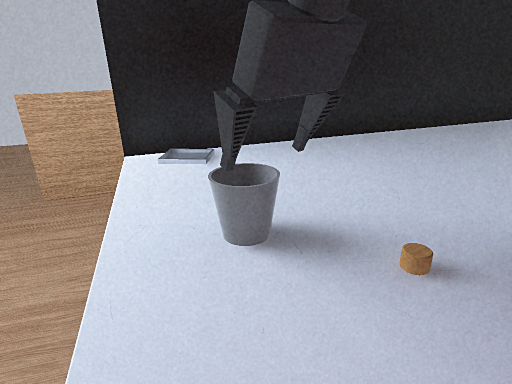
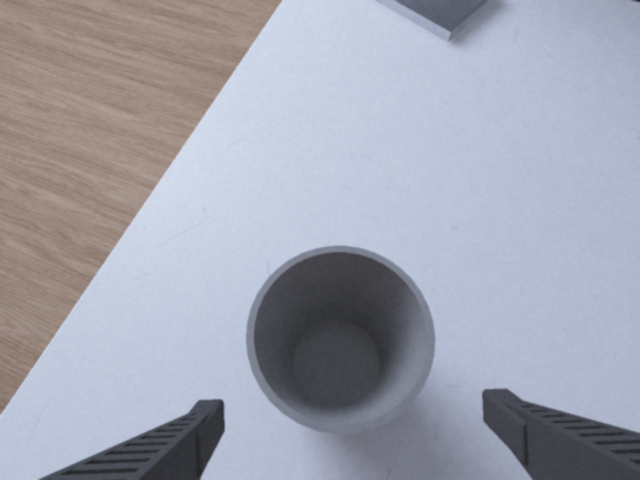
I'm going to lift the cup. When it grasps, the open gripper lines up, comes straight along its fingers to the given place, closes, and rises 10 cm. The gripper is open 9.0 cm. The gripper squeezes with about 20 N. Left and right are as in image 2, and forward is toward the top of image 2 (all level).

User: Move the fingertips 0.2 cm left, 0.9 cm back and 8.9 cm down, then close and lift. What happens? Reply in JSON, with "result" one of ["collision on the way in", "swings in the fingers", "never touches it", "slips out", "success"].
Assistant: {"result": "never touches it"}

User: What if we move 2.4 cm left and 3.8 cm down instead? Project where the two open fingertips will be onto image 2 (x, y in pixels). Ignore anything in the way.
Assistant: (188, 421) and (396, 414)

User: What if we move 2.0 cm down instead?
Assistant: (235, 419) and (465, 410)

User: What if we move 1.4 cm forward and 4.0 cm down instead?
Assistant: (247, 387) and (447, 379)

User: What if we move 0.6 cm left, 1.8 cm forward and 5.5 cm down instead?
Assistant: (240, 382) and (425, 375)

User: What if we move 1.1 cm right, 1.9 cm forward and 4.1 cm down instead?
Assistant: (271, 375) and (468, 368)

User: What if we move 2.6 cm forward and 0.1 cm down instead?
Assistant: (232, 340) and (469, 331)

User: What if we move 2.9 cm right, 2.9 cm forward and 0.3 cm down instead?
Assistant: (308, 334) and (541, 325)

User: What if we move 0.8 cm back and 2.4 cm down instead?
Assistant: (236, 442) and (465, 434)
